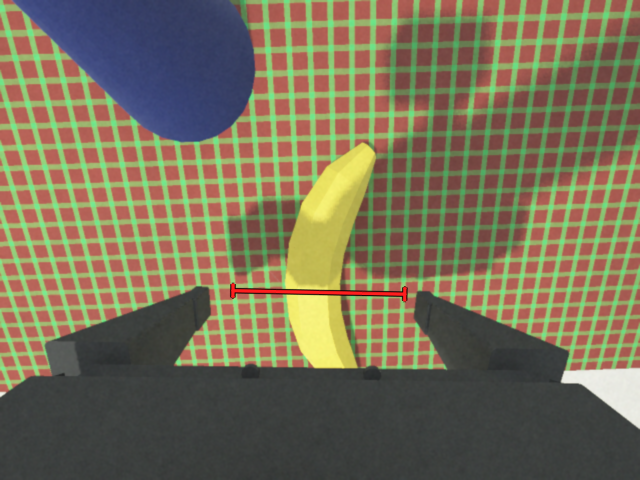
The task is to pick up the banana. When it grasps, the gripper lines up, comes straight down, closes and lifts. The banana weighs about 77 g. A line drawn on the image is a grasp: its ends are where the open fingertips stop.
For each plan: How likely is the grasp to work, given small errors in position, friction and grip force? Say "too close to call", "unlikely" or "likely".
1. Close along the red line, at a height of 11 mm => likely
